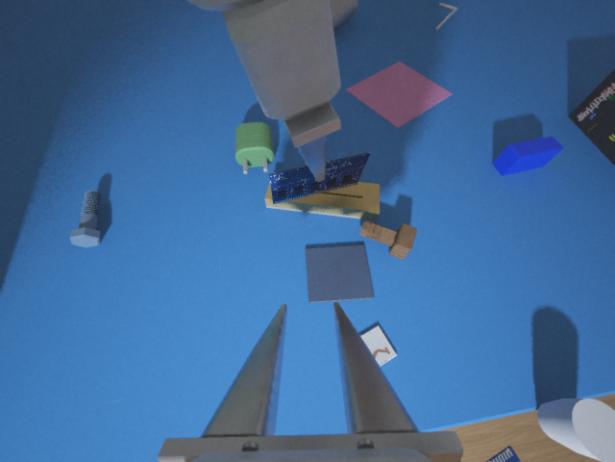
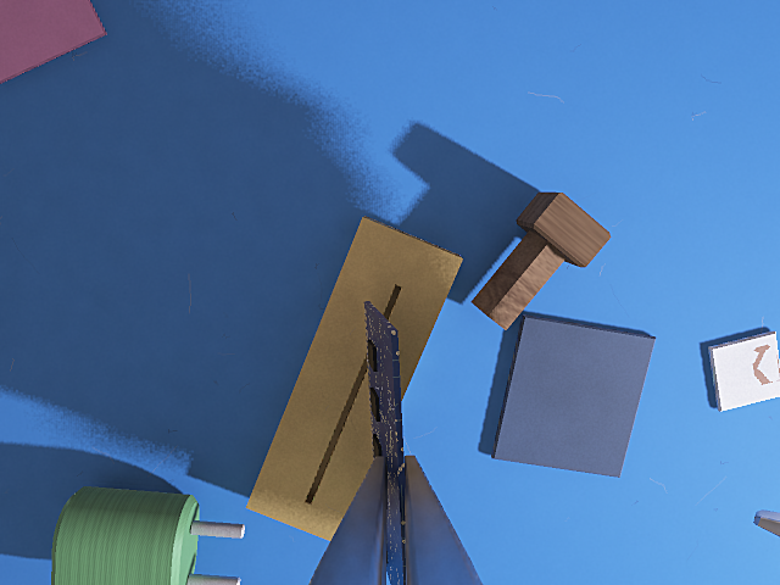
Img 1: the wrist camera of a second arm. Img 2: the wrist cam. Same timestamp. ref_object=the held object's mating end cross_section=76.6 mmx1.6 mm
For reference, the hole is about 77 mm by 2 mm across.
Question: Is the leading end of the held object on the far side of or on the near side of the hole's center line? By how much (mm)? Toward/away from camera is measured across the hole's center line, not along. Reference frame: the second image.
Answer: 4.5 mm to the far side
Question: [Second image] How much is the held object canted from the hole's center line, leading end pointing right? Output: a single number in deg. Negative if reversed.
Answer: -12
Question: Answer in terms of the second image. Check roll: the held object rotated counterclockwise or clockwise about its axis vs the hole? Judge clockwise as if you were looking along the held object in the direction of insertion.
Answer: counterclockwise
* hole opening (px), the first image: (319, 192)
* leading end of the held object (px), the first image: (316, 193)
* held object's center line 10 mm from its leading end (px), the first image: (317, 187)
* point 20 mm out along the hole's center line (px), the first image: (321, 176)
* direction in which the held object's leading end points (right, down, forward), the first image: [-0.06, 0.37, 0.93]
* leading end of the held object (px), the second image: (373, 424)
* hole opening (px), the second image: (352, 397)
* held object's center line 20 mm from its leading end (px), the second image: (384, 450)
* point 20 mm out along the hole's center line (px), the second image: (346, 419)
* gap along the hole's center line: 7.7 mm
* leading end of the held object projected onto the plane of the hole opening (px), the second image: (374, 416)
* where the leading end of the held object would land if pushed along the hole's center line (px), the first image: (315, 199)
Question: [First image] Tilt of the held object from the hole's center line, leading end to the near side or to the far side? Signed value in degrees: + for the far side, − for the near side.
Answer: 11
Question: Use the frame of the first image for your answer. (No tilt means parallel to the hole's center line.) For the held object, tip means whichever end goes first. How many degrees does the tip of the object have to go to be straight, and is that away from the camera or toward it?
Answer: 11°, toward the camera
